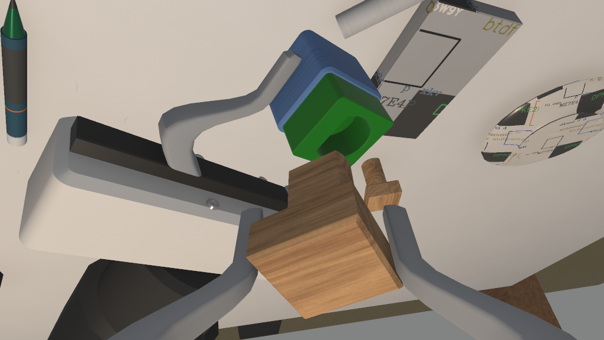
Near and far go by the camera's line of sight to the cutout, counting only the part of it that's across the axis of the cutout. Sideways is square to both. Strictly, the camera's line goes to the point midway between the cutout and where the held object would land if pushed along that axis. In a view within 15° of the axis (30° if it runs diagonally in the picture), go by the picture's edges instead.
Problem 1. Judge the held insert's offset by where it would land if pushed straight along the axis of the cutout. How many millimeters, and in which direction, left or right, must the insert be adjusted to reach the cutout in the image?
11.2 mm, right

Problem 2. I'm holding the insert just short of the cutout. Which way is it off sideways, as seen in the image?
Left.

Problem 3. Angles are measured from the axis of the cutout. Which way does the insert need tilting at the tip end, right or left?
Left

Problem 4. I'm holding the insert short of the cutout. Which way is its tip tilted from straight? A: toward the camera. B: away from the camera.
B

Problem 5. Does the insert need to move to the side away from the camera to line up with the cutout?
Yes

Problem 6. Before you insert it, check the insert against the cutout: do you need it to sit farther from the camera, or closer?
Farther

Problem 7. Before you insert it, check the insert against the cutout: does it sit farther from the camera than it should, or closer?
Closer

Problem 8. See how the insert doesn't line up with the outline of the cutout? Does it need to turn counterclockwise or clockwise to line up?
counterclockwise

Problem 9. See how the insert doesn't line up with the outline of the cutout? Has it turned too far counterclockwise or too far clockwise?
clockwise

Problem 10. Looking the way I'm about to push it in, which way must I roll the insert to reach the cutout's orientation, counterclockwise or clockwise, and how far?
Counterclockwise, 25°.
